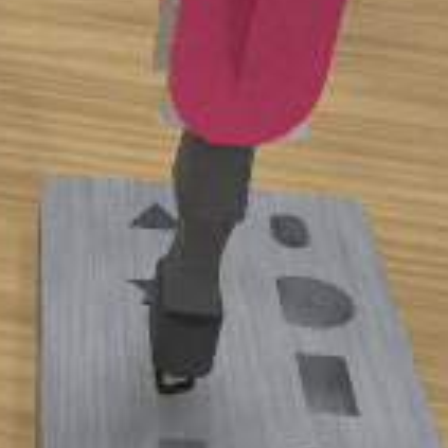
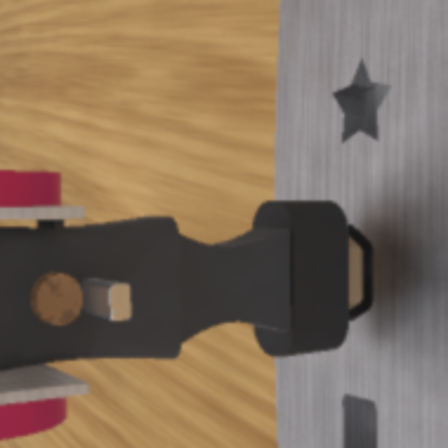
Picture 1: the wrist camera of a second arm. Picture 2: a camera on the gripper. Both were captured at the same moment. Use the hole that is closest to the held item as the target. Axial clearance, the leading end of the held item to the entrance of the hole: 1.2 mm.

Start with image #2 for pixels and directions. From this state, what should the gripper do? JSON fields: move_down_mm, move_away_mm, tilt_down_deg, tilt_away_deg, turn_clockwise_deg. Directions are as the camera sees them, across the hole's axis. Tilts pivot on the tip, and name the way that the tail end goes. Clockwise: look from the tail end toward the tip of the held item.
{"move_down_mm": 0.1, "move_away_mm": 0.0, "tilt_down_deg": 0, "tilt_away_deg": 0, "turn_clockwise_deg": 0}
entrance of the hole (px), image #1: (173, 370)
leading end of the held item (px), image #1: (174, 364)
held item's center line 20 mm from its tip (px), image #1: (193, 270)
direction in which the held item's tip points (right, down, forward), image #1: [-0.05, 0.78, 0.62]
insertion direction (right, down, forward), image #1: [-0.05, 0.78, 0.62]
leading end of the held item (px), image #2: (352, 273)
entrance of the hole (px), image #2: (358, 273)
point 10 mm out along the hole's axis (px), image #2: (310, 277)
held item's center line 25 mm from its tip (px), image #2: (223, 282)
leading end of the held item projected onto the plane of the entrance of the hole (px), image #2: (358, 273)
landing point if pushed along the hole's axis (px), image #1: (173, 370)
